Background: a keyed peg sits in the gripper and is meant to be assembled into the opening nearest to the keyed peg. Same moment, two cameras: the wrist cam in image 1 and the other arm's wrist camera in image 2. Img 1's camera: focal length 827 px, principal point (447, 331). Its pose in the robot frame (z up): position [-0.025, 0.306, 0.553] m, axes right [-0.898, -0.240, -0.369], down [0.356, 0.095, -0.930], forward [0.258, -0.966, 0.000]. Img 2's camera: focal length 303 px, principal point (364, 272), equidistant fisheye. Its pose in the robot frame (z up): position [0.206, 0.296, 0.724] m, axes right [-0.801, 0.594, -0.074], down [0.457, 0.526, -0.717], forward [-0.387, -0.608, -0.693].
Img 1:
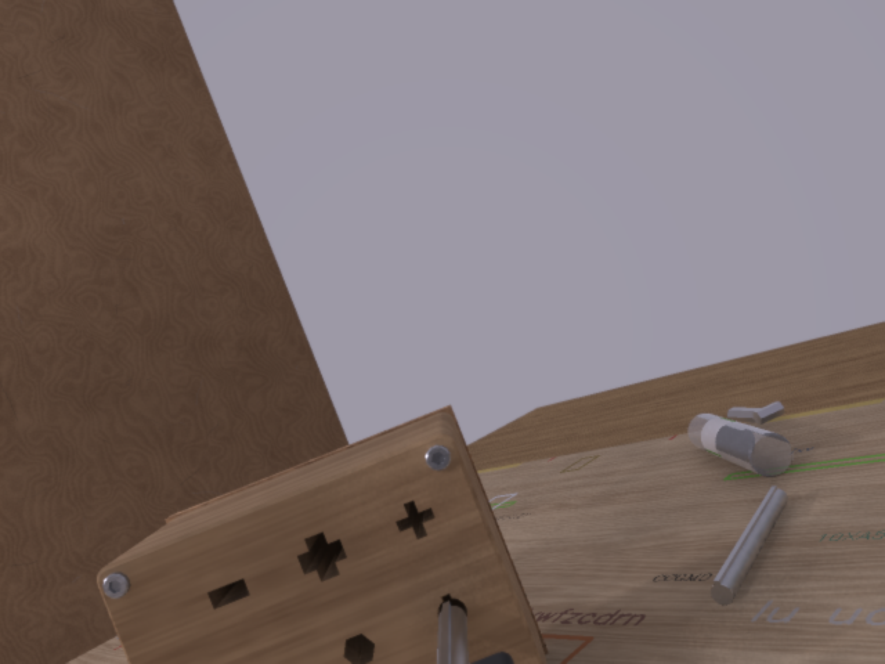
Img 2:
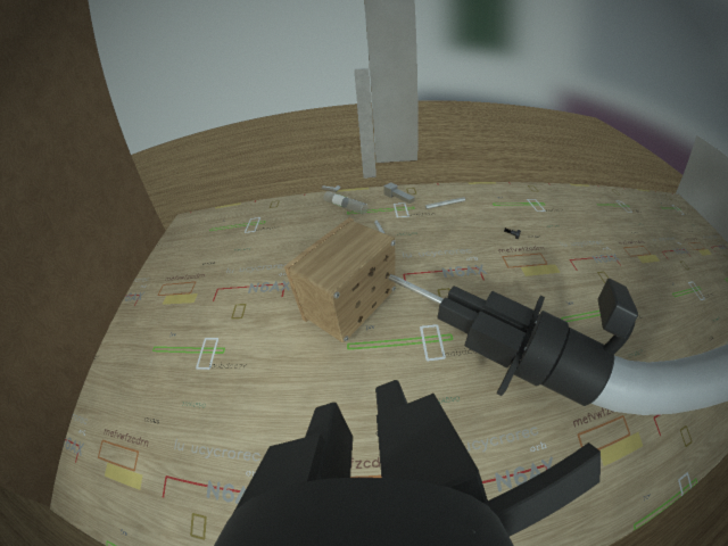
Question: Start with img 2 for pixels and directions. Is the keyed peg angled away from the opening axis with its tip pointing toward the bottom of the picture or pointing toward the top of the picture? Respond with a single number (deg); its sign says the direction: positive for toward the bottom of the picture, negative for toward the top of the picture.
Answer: 0

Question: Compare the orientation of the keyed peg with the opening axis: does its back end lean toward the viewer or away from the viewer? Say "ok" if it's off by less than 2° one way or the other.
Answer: ok
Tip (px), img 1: (452, 619)
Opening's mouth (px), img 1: (452, 613)
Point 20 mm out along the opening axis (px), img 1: (453, 642)
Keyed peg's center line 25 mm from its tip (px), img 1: (452, 658)
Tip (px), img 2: (390, 276)
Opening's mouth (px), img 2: (387, 275)
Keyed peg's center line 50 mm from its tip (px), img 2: (428, 295)
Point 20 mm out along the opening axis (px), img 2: (402, 282)
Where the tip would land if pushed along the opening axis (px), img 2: (387, 275)
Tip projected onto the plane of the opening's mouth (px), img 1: (452, 613)

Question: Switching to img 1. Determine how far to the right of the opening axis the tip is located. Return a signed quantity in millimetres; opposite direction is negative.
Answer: 0.0
